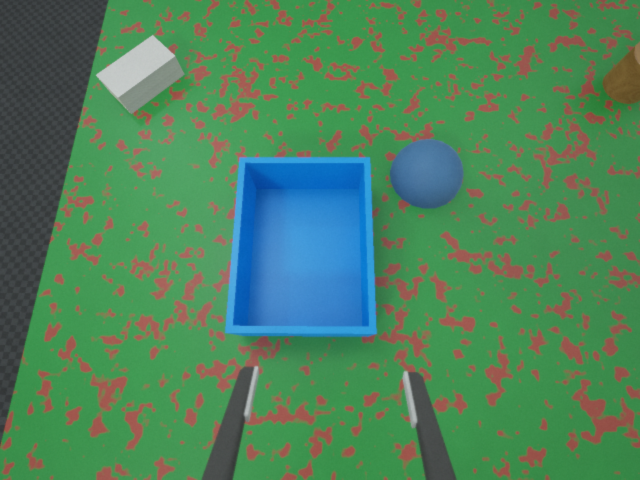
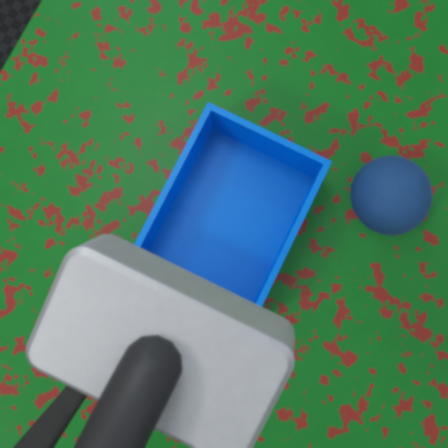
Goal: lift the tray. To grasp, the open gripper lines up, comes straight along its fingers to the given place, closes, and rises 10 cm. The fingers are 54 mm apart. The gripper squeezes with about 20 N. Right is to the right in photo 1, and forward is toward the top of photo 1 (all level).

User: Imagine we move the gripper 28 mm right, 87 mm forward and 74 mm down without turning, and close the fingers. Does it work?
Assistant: Yes

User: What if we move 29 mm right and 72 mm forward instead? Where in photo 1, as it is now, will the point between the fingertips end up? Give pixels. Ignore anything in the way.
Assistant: (397, 195)

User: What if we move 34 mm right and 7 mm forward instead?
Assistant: (419, 351)
